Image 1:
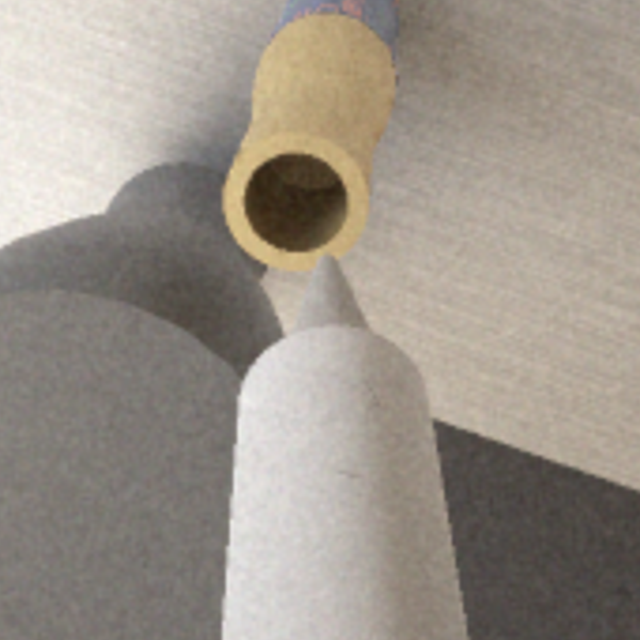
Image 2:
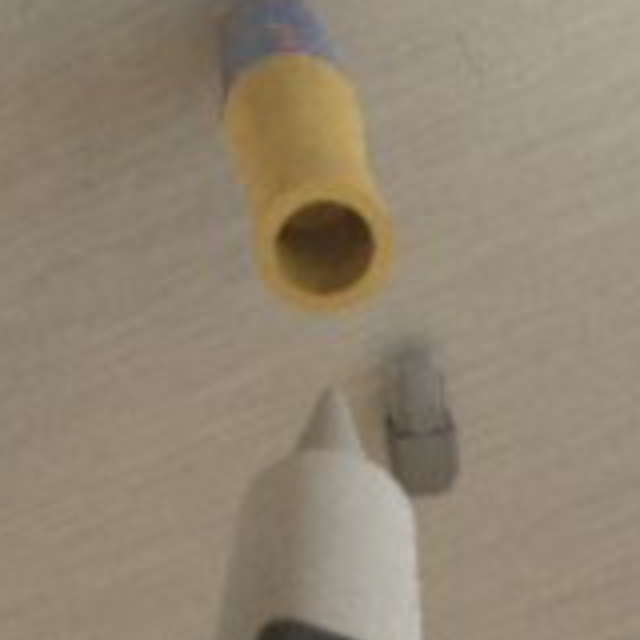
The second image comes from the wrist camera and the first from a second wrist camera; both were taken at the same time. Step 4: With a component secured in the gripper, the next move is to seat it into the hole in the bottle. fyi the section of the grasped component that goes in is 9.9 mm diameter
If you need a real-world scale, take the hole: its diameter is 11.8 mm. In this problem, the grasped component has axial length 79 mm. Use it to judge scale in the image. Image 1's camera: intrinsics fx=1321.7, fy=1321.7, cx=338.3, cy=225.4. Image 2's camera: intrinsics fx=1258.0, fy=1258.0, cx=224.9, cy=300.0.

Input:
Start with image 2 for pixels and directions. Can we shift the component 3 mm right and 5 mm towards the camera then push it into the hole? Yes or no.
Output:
No. Swing the component's back end 6.7° right and 2.6° away from the camera, pivoting on its tip. Then make that move, and push it straight in.
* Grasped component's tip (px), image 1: (327, 264)
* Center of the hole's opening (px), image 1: (295, 203)
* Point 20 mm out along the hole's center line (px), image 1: (279, 267)
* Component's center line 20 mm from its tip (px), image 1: (332, 378)
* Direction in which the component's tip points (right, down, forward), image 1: [-0.03, -0.42, 0.91]
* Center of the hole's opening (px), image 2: (324, 248)
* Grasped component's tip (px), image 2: (331, 395)
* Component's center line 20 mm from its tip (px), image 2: (325, 500)
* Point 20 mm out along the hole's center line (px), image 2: (342, 317)
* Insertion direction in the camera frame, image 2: [-0.02, -0.39, 0.92]
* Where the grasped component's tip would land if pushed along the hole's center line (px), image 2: (310, 293)
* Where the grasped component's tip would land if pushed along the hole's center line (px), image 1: (341, 179)
